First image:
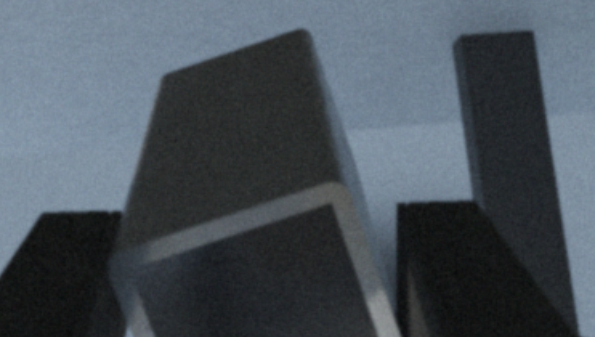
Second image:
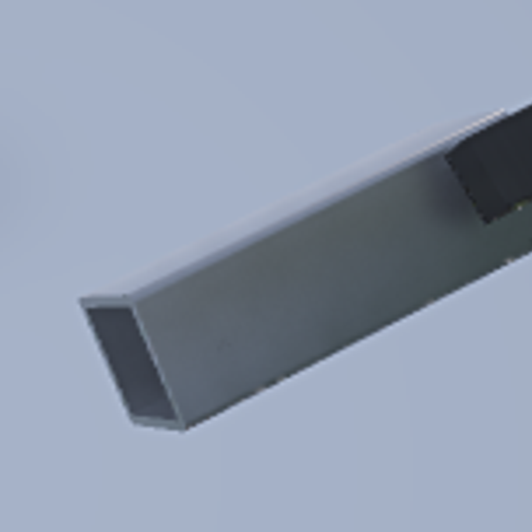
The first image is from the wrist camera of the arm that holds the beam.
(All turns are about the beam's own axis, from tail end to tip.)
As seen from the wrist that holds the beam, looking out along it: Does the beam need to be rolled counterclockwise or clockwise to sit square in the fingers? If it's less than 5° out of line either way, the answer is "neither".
Clockwise
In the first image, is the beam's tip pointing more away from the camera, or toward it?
Away
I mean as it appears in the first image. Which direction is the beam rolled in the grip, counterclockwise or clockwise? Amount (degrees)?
18° counterclockwise
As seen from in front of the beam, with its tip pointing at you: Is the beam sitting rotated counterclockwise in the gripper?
No
